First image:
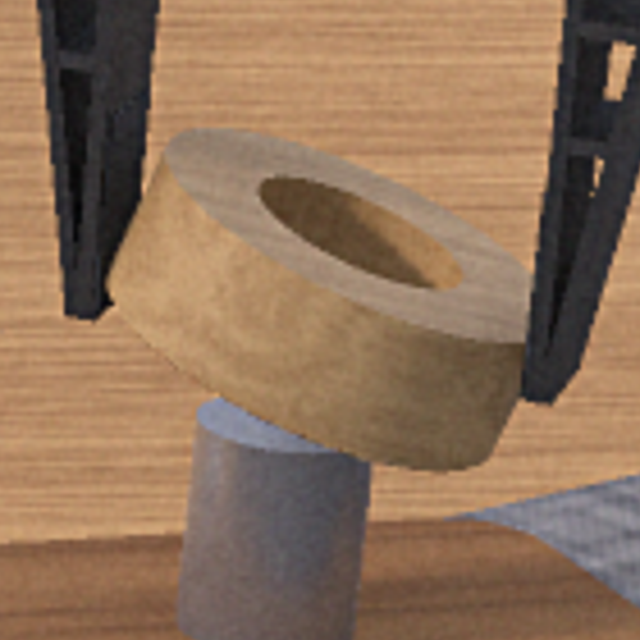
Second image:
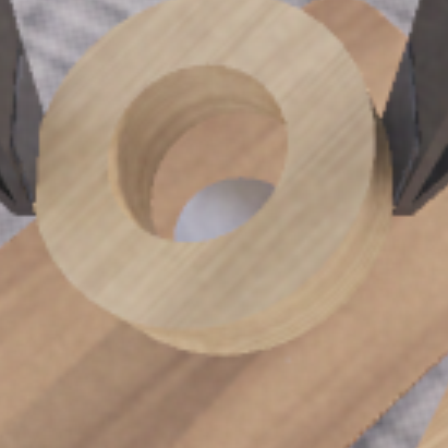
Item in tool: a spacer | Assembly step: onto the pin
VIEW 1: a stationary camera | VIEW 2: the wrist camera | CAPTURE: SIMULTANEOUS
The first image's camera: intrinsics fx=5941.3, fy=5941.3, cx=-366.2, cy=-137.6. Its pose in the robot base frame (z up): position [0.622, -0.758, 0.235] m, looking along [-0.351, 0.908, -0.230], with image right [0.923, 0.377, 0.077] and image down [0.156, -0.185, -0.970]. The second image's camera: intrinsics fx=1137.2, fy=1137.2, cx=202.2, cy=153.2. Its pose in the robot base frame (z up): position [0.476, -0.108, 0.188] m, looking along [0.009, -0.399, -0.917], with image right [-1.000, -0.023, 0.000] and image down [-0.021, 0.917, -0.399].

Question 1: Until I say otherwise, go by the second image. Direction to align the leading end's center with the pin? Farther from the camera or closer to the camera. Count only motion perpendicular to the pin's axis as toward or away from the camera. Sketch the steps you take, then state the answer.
The second image: leading end at (232,192), pin at (242,240)
The first image: leading end at (299,361), pin at (286,423)
Let g be the gap along the axis, d the offset away from the second image's camera, and s the offset to the right in the second image
s ≈ -2.0 mm
In the second image it looks 6.5 mm out along the axis: 0.33 g + 0.94 d + 0.02 s = 6.5
In the first image it looks 6.7 mm out along the axis: 0.95 g - 0.29 d + 0.09 s = 6.7
Solving: g = 8.5 mm, d = 4.0 mm
So: closer
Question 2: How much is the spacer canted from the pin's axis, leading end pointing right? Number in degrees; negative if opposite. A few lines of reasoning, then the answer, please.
Leading end at (232,192)
10 mm back along its center line: (210,167)
If it were straight, that would be at (233,163)
The difference has a component of 23.5 px left
At about 7.73 px/mm, that's 23.5 / 7.73 = 3.0 mm
Its rear end leans asin(3.0 / 10) = 17° that way, so its leading end points right
So: 17
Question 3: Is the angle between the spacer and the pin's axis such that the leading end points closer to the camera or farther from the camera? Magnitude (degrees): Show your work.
Leading end at (232,192)
10 mm back along its center line: (210,167)
If it were straight, that would be at (233,163)
The difference has a component of 4.2 px closer to the camera
At about 7.12 px/mm, that's 4.2 / 7.12 = 0.6 mm
Its rear end leans asin(0.6 / 10) = 3° that way, so its leading end points farther from the camera
So: farther, 3°
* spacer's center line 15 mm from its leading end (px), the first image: (356,240)
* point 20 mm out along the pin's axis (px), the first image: (305,246)
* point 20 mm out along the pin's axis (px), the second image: (247,188)
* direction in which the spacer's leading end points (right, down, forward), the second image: [0.31, 0.35, 0.88]
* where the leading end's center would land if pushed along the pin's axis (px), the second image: (230,213)
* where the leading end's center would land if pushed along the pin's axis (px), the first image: (291,436)
